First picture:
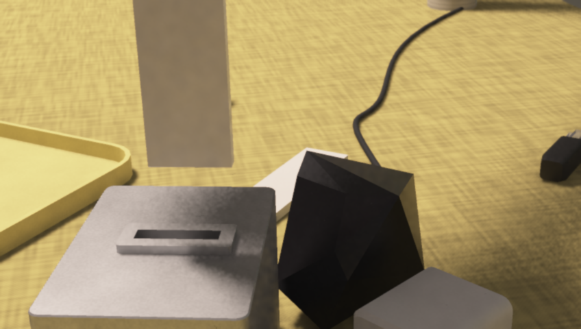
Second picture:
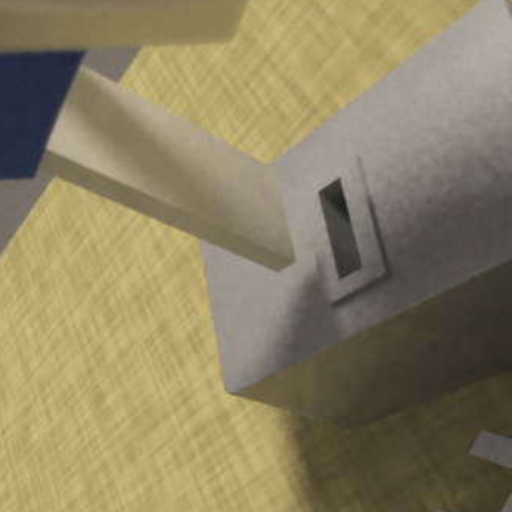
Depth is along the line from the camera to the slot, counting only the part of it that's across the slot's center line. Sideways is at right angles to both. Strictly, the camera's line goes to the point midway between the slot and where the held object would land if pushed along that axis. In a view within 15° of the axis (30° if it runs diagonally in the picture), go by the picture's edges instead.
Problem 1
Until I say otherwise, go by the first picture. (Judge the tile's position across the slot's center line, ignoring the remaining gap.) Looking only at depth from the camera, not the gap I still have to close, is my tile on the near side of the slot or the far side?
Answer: It's on the near side.
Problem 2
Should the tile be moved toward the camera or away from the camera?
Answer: away from the camera
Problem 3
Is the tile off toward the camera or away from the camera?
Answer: toward the camera
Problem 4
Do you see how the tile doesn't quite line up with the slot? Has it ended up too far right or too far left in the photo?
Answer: It's ended up too far right.
